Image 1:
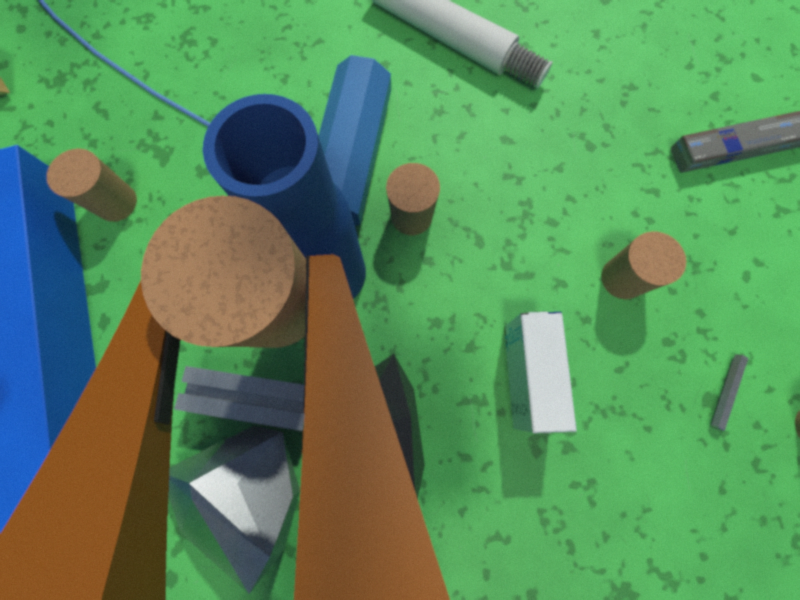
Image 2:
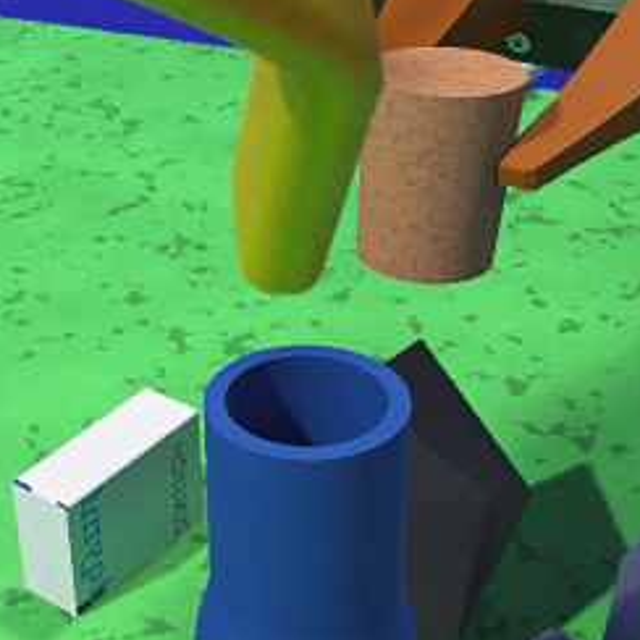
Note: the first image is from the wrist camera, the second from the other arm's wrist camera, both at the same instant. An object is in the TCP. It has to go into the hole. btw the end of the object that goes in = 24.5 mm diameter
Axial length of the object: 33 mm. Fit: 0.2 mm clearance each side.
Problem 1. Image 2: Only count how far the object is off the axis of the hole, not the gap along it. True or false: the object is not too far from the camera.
False
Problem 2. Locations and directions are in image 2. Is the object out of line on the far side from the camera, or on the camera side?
On the far side from the camera, 41.5 mm.
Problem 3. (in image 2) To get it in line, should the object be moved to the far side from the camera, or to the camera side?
To the camera side, 41.5 mm.
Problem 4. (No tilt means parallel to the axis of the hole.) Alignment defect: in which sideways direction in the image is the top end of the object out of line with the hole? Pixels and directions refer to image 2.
Right
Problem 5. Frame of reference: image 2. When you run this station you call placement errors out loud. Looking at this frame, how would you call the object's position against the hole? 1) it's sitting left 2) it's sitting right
2
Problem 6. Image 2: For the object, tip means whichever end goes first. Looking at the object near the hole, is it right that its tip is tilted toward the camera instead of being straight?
Yes
